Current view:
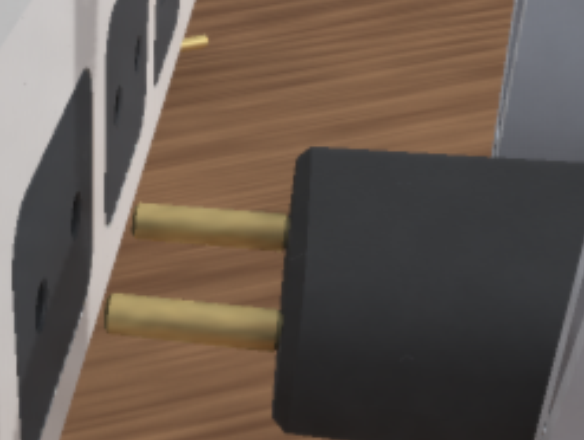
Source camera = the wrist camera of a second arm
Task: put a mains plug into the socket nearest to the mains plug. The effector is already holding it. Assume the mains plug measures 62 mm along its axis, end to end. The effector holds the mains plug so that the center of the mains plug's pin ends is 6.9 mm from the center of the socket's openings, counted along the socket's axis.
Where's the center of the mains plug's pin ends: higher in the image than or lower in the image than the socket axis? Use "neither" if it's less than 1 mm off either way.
neither

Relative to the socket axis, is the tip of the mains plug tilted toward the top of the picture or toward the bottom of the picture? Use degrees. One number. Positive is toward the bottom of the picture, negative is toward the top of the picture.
0

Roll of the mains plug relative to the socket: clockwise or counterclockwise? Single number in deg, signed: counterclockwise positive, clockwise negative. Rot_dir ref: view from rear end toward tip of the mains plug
0
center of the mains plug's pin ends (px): (120, 263)
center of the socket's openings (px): (60, 258)
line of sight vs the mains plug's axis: 83°
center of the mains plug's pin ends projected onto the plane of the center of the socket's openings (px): (60, 258)
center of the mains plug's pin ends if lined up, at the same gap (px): (120, 263)
